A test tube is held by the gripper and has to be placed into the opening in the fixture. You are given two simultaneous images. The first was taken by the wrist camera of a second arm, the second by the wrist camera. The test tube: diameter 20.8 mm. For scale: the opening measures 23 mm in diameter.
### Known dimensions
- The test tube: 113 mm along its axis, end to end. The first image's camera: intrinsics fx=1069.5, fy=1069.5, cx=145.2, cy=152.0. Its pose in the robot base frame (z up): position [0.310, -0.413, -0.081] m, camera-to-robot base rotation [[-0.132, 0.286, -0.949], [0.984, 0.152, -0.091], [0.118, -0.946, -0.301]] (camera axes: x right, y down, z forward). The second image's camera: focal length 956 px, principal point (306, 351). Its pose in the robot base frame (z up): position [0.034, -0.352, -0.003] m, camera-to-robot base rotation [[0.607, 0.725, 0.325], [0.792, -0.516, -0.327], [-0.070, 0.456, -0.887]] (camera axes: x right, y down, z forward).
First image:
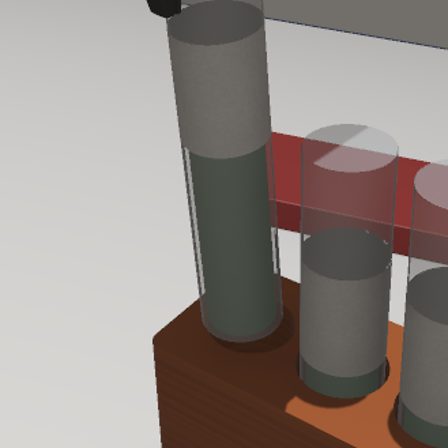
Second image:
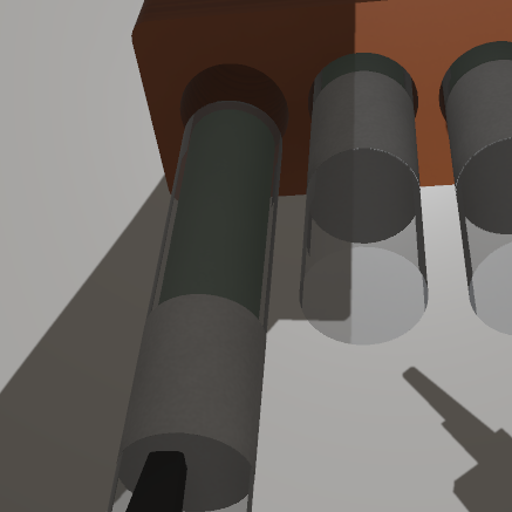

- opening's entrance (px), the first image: (251, 324)
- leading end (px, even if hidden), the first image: (242, 316)
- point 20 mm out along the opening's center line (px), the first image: (250, 262)
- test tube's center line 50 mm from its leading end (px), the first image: (227, 156)
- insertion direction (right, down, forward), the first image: [0.07, 0.86, 0.50]
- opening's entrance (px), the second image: (234, 114)
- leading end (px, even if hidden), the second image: (233, 140)
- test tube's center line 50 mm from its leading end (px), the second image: (209, 310)
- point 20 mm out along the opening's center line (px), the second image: (224, 166)
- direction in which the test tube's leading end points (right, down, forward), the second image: [0.03, -0.74, 0.67]
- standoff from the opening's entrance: 4.7 mm
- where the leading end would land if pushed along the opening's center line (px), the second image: (235, 128)
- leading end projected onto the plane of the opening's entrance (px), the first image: (242, 330)
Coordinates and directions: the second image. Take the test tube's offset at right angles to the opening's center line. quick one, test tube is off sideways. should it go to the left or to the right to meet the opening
to the left
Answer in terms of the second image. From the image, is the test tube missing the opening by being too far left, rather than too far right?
No
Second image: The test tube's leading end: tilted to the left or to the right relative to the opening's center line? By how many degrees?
left, 1°
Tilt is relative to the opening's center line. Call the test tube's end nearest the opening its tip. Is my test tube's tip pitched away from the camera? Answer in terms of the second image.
No.
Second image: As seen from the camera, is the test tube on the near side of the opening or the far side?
far
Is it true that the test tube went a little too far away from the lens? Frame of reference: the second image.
Yes
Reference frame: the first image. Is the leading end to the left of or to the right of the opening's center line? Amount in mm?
left, 2.3 mm
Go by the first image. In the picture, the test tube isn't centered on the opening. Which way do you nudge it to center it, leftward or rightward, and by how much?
Rightward, 2.3 mm
